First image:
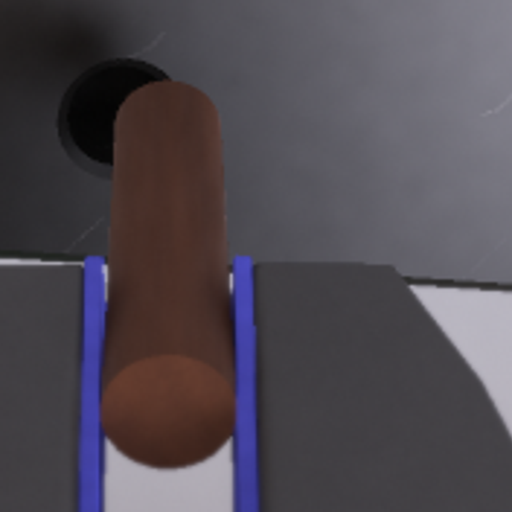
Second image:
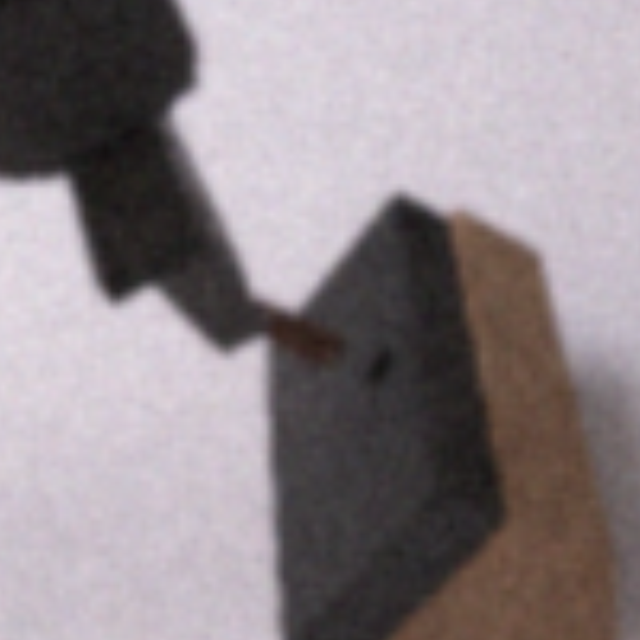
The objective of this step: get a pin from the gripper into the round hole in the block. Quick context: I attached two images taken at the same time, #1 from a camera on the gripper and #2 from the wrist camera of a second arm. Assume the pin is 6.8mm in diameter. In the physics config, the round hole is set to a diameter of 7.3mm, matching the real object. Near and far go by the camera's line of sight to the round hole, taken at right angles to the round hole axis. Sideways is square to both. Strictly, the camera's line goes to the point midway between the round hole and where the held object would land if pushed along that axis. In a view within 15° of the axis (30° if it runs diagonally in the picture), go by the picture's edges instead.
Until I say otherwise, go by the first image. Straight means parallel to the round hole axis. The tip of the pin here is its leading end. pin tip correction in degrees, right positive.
-10
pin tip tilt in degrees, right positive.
10
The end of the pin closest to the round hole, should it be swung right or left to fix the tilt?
It should be swung left.
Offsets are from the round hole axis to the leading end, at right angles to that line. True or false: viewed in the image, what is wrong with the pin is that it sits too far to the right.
True
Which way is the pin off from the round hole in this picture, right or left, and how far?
Right, 3 mm
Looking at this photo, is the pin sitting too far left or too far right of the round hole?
It's sitting too far right.
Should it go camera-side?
No.
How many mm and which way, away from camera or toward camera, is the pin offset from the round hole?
2 mm toward the camera.
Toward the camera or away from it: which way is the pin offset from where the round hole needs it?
Toward
